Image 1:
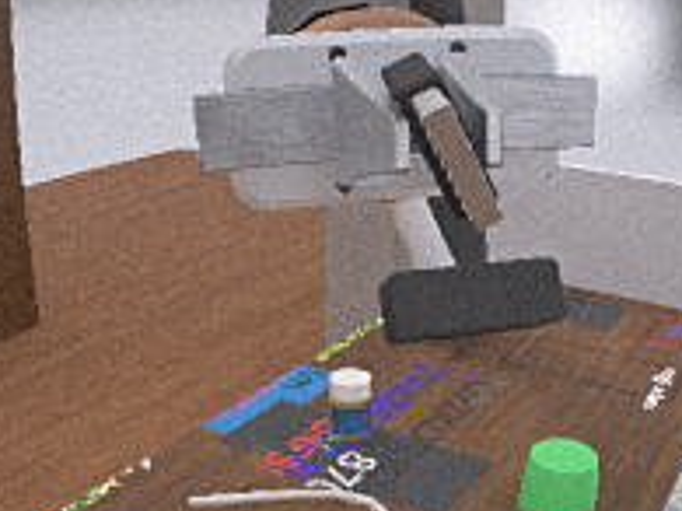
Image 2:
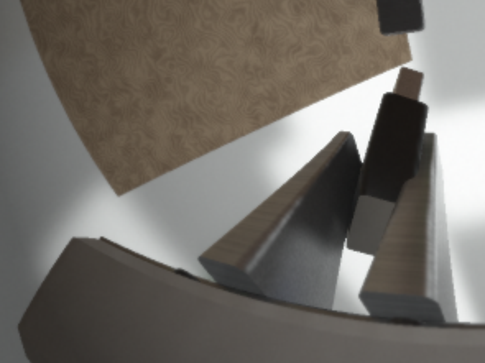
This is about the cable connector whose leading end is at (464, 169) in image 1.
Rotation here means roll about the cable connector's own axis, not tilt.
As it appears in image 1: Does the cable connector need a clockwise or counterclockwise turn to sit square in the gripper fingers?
clockwise
